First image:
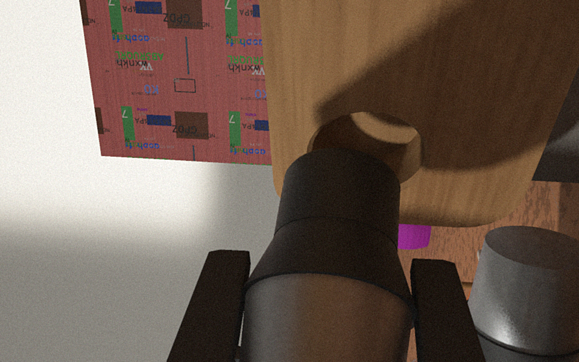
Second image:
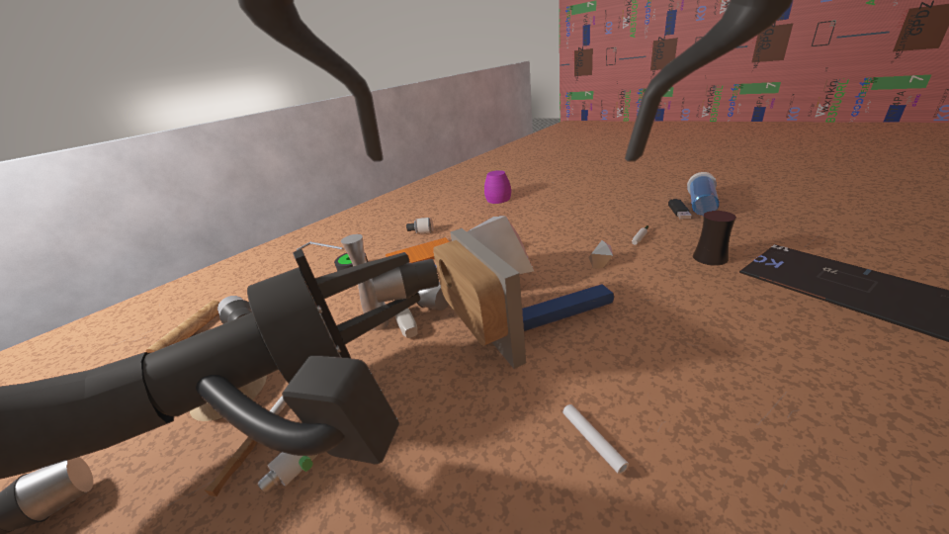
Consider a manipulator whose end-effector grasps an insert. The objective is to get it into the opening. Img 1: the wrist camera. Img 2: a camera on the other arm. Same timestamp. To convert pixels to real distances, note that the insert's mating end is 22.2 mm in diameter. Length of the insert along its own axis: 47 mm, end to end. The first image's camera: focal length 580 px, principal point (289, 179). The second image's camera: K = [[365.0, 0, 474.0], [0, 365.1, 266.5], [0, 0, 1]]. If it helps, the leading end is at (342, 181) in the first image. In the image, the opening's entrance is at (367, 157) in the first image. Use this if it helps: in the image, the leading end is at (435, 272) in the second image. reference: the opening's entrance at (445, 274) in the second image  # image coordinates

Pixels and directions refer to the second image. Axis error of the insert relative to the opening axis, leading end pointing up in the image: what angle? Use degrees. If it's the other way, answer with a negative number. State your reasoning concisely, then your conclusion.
Leading end at (435, 272)
30 mm back along its center line: (397, 281)
If it were straight, that would be at (398, 285)
The difference has a component of 4.1 px up in the image
At about 1.33 px/mm, that's 4.1 / 1.33 = 3.1 mm
Its back end leans asin(3.1 / 30) = 6° that way, so its leading end points down in the image
=> -6
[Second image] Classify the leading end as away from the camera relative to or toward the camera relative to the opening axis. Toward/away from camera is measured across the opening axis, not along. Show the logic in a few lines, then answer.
The second image: leading end at (435, 272), opening at (445, 274)
The first image: leading end at (342, 181), opening at (367, 157)
Let g be the gap along the axis, d the offset away from the second image's camera, and s the offset downward in the second image
s ≈ -3.7 mm
In the second image it looks 6.6 mm out along the axis: 0.97 g + 0.25 d = 6.6
In the first image it looks -4.7 mm across the axis (right is positive): 0.47 d + 0.88 s = -4.7
Solving: g = 7.6 mm, d = -3.1 mm
=> toward
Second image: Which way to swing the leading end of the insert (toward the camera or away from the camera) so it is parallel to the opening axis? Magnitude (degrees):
away, 5°
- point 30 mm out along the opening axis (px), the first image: (364, 286)
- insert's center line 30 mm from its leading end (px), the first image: (325, 332)
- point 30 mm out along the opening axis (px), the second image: (409, 286)
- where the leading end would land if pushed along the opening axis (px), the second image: (444, 269)
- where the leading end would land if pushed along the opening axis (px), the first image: (343, 153)
